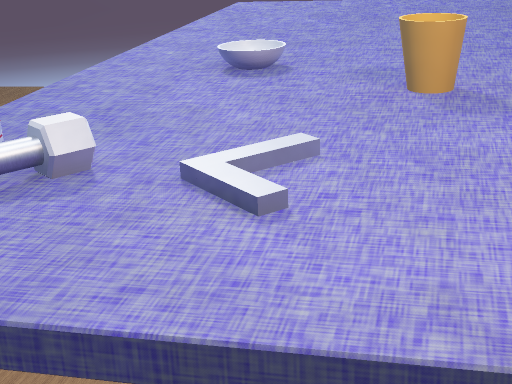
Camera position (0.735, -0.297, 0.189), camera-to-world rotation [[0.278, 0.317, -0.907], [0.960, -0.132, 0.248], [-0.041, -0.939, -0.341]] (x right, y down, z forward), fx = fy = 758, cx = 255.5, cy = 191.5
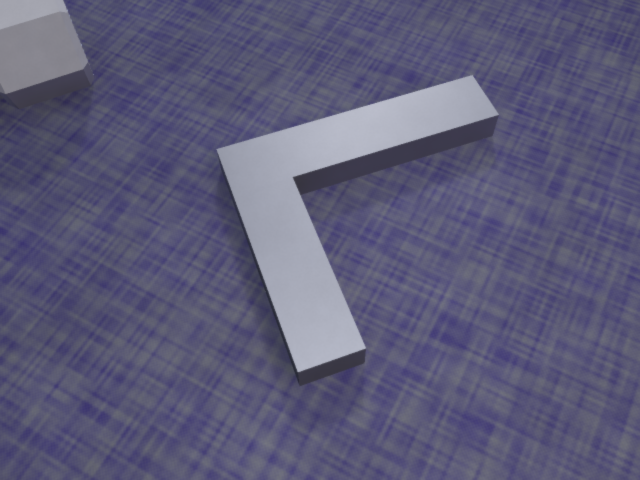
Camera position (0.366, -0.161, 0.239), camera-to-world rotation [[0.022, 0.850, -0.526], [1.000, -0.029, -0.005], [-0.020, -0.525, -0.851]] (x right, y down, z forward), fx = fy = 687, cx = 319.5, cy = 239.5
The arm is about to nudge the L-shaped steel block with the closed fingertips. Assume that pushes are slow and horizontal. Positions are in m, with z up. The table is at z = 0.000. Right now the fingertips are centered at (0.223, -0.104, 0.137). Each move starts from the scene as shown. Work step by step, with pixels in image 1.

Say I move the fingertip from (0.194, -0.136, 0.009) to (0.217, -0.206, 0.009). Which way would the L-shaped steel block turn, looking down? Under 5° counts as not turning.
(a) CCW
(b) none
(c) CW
Center of mass: (247, 169)
Path: (270, 161) to (188, 181)
Looking along the push, its line passes 0.001 m left of the center of mass.
That leaves almost no lever to turn it.
Answer: b

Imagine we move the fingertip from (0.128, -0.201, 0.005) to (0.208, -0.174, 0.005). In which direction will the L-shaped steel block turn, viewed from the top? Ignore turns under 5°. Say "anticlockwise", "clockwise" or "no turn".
Center of mass: (247, 169)
Path: (173, 153) to (227, 177)
Looking along the push, its line passes 0.020 m right of the center of mass.
Pushing on the right turns it counterclockwise.
Answer: anticlockwise

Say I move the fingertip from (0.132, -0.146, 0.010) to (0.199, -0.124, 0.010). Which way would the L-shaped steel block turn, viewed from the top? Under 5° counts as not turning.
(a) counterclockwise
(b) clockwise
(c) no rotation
Center of mass: (247, 169)
Path: (237, 141) to (287, 160)
Looking along the push, its line passes 0.031 m left of the center of mass.
Pushing on the left turns it clockwise.
Answer: b
